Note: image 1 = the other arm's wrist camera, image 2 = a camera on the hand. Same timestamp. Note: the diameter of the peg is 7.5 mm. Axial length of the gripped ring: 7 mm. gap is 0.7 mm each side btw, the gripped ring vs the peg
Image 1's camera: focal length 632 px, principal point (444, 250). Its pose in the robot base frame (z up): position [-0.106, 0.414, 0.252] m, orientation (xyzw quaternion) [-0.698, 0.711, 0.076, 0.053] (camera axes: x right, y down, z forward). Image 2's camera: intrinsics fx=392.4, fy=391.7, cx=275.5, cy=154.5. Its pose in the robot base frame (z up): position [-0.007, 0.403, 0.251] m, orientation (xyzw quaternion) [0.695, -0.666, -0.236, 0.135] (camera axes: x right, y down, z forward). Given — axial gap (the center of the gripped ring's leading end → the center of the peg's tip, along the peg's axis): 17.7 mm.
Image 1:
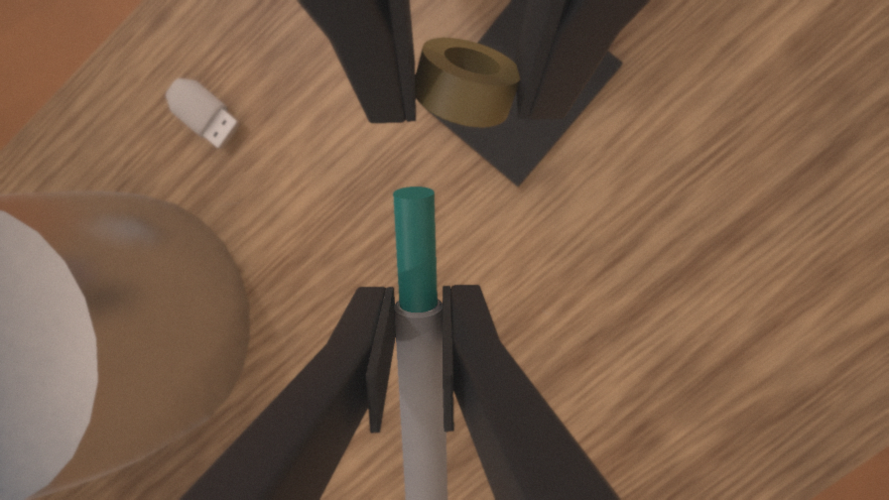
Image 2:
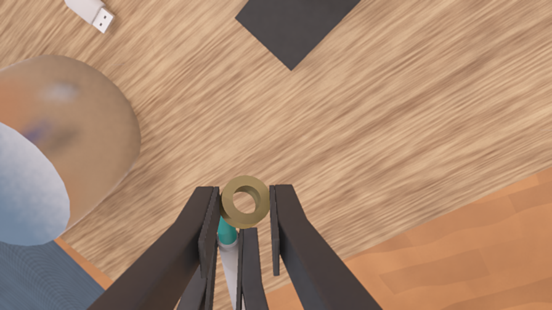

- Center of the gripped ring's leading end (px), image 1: (460, 102)
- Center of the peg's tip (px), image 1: (413, 192)
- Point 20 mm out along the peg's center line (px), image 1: (408, 80)
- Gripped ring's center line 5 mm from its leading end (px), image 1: (468, 72)
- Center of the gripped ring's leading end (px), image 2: (242, 204)
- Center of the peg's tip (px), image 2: (222, 208)
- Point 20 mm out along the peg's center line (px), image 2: (217, 178)
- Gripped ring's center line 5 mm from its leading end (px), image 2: (245, 200)
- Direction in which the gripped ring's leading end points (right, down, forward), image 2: [-0.29, 0.36, 0.88]
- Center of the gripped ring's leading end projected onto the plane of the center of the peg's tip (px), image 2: (244, 230)
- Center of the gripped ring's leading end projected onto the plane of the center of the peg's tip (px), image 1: (461, 208)

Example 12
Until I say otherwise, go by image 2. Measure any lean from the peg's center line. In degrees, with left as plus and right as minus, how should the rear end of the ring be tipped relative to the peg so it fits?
+13°

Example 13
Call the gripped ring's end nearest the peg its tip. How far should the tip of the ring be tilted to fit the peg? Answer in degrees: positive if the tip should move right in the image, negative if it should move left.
+13°

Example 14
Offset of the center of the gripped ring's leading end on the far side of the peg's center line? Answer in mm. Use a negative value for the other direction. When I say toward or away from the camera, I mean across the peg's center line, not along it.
-10

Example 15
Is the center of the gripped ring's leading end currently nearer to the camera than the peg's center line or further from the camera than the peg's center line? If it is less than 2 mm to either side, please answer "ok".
Nearer

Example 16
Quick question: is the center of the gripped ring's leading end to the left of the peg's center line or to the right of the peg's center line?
Right

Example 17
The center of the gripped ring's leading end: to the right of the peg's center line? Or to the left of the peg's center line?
Right

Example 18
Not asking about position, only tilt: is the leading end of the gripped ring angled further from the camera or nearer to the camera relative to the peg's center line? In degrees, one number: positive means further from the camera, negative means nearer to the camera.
18

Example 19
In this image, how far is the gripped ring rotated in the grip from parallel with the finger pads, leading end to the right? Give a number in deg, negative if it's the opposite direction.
-16

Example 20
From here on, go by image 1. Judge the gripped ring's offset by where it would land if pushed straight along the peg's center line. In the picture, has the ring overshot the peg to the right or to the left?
It has overshot to the right.

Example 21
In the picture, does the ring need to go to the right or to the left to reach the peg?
It needs to go to the left.

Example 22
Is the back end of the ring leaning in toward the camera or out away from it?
toward
